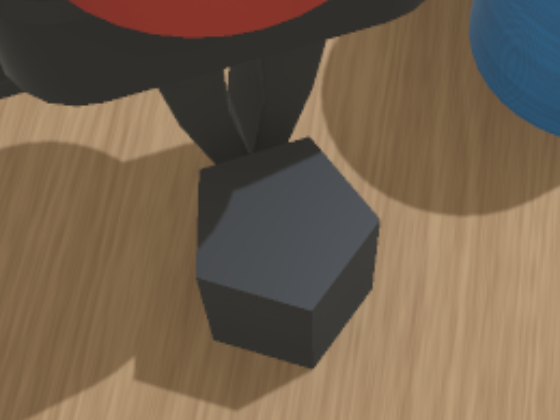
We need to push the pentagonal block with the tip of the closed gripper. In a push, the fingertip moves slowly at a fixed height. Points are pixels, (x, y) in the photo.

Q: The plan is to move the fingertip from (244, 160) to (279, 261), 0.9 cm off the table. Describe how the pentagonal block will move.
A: It slides along with almost no turn.
